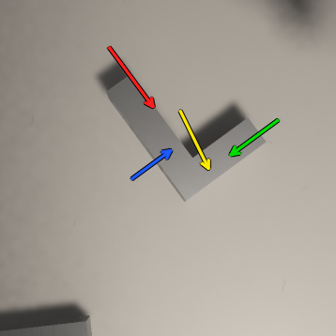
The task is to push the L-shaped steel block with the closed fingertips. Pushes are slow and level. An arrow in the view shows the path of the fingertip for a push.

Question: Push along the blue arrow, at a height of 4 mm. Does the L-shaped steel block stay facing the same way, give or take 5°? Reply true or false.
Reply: true
